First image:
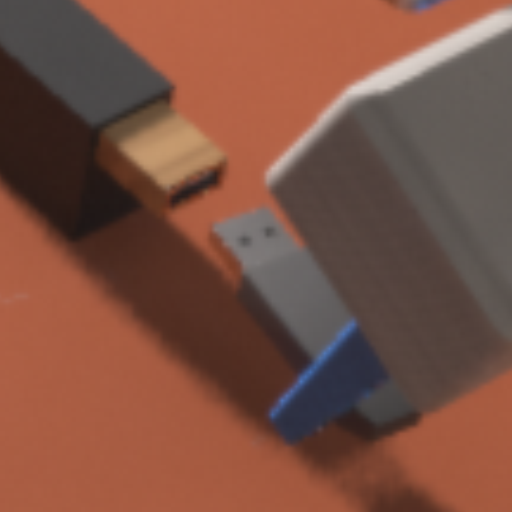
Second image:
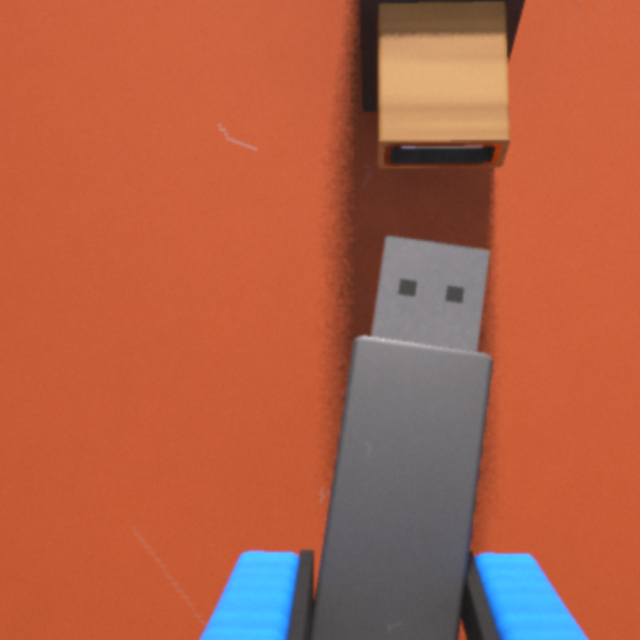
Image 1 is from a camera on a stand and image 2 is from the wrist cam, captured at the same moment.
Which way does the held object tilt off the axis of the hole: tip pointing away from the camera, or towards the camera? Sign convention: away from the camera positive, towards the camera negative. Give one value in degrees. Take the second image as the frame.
-3
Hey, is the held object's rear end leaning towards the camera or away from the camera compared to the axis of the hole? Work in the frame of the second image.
away
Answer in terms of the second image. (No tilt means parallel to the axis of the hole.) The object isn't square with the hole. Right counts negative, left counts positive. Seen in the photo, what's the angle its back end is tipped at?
8°
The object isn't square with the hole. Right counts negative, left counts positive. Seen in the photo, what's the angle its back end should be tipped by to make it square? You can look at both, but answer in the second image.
-8°
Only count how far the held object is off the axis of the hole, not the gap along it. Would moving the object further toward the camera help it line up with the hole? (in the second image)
No
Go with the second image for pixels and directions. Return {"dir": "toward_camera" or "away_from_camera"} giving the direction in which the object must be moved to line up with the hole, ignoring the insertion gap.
{"dir": "away_from_camera"}
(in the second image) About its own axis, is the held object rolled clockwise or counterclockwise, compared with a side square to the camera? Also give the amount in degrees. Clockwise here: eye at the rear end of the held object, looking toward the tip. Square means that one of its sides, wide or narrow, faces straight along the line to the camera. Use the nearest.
clockwise, 3°
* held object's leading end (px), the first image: (236, 222)
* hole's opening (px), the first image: (194, 187)
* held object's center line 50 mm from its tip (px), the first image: (395, 422)
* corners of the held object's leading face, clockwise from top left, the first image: (211, 224), (267, 204), (261, 221), (206, 241)
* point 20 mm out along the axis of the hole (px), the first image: (268, 253)
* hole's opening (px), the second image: (442, 154)
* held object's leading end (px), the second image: (436, 247)
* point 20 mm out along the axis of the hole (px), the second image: (444, 316)
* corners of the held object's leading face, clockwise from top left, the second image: (385, 234), (491, 249), (485, 259), (383, 245)
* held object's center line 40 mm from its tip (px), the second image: (387, 601)
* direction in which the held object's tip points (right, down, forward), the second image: [0.15, -0.98, 0.15]
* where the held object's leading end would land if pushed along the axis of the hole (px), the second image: (434, 148)
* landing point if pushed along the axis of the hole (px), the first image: (191, 182)
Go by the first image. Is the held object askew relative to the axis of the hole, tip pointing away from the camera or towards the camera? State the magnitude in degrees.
away, 2°
